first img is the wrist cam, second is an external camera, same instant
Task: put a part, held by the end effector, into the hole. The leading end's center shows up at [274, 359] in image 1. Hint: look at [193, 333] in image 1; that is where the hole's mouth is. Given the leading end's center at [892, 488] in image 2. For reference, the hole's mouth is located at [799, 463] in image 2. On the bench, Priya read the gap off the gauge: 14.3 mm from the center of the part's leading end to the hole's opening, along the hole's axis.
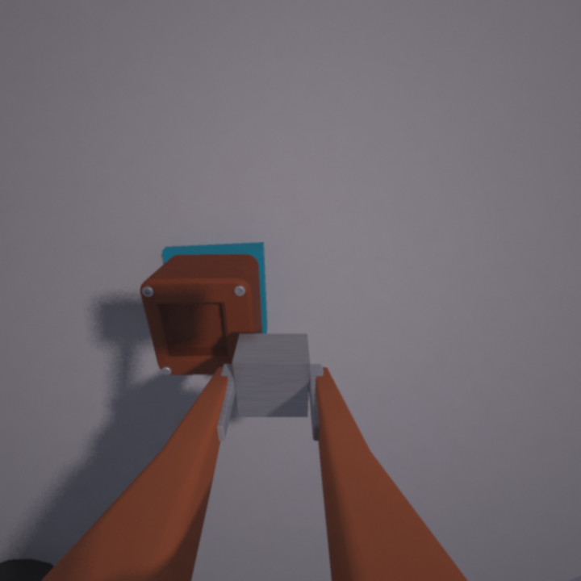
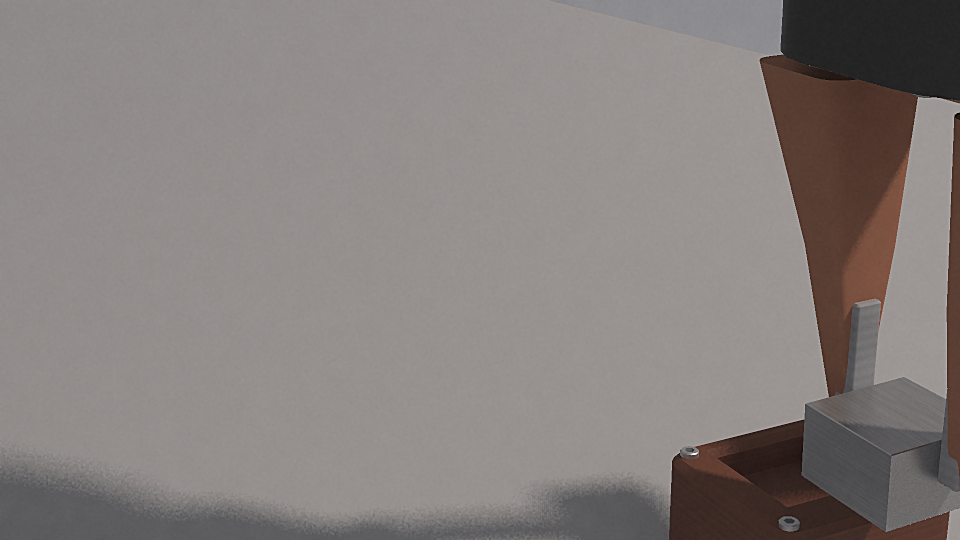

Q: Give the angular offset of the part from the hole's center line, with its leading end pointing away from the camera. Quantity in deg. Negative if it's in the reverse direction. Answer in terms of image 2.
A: 1

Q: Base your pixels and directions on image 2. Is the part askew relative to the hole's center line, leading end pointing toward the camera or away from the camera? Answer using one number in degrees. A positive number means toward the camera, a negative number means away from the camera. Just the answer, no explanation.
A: -1

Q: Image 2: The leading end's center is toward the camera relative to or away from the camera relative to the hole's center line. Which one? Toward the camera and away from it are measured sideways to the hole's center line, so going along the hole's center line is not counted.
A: Toward

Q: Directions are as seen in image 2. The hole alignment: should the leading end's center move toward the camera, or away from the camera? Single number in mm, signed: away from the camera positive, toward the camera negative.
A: 35.5

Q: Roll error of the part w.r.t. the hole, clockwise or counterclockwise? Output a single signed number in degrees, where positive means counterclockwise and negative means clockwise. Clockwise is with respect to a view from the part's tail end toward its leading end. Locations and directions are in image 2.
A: -1

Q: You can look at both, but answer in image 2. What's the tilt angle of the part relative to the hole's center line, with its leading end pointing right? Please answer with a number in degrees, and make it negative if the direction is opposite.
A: 1
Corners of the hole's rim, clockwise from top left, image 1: [155, 305], [221, 305], [227, 358], [167, 358]
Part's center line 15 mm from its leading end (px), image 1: [272, 382]
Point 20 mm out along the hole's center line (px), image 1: [180, 357]
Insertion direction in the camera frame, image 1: [0.00, -0.42, 0.91]
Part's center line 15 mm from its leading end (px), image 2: [896, 432]
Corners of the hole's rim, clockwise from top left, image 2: [716, 451], [808, 428], [885, 475], [788, 502]
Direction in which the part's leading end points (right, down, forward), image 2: [0.03, 0.94, 0.35]
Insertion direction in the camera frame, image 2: [0.01, 0.94, 0.34]
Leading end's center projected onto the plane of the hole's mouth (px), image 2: [887, 539]
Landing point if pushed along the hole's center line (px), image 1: [275, 342]
